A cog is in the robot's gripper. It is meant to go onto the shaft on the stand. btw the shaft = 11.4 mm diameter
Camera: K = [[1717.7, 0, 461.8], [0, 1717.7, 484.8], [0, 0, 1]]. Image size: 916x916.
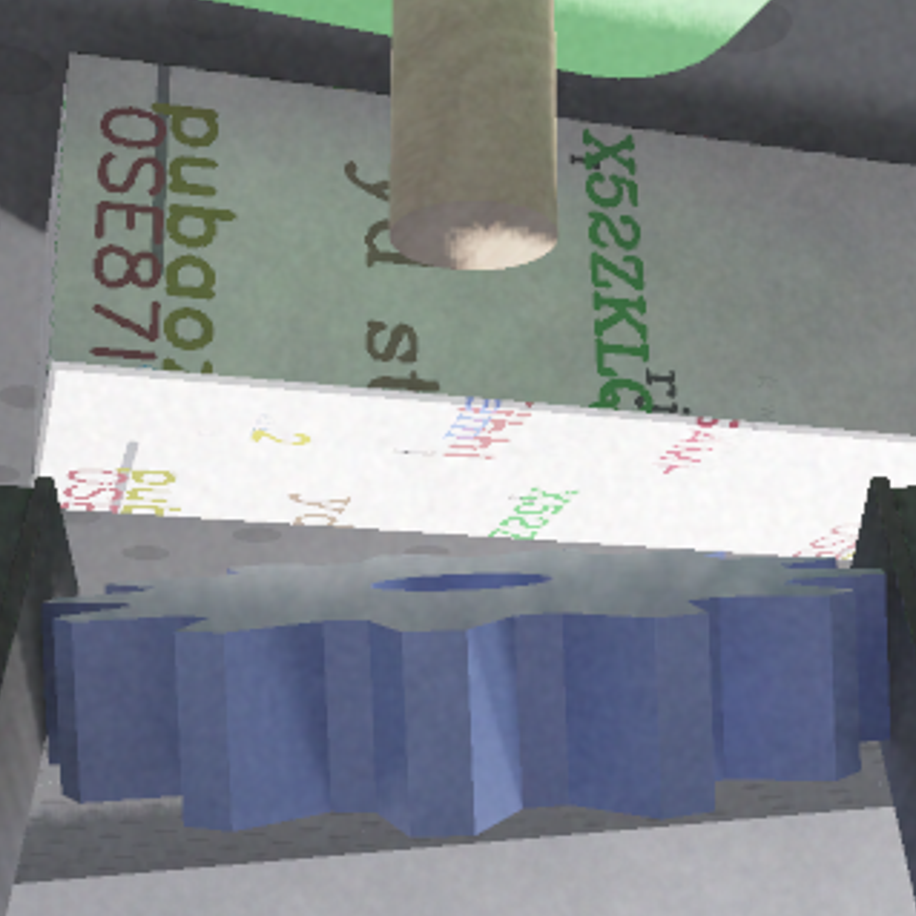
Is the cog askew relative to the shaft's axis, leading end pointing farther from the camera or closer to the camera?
Closer
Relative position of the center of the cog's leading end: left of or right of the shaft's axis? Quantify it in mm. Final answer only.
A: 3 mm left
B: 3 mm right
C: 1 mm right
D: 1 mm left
D
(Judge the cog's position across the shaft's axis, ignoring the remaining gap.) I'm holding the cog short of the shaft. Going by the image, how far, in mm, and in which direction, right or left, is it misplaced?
1 mm, left
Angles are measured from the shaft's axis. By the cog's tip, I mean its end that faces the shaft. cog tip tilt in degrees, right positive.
-2
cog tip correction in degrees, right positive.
2
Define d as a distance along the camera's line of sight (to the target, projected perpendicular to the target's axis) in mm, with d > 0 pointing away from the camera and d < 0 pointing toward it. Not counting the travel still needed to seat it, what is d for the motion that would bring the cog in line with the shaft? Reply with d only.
-1
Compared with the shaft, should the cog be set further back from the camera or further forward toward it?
Further forward
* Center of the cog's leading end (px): (461, 581)
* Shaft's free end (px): (473, 237)
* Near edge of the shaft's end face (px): (473, 200)
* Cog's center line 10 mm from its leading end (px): (467, 736)
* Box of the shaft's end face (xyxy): [389, 200, 558, 270]
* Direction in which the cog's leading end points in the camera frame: [-0.04, -1.00, -0.03]
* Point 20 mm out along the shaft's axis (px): (474, 523)
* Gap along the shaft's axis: 24 mm
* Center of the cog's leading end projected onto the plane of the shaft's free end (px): (461, 241)
